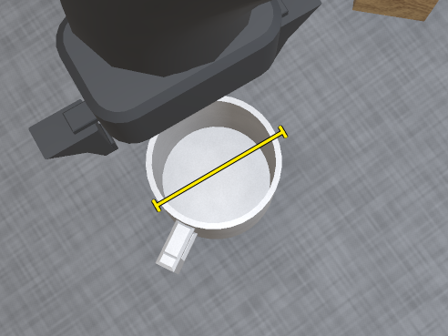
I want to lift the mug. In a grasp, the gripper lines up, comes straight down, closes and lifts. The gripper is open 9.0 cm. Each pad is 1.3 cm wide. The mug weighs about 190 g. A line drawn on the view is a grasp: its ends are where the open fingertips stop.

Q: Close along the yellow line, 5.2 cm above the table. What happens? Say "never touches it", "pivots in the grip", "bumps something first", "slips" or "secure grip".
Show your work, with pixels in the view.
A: Open fingertips: (156, 205) and (282, 131)
Way in: clear.
The fingers overlap it by 2.5 cm from their tips.
Width at the pads: 7.8 cm
Once gripped, the pads press on it head-on.
Weight: about 190 g
Center of mass: (211, 181), 0.4 cm horizontally from the middle of where it's gripped
The pads can hold that.
Answer: secure grip
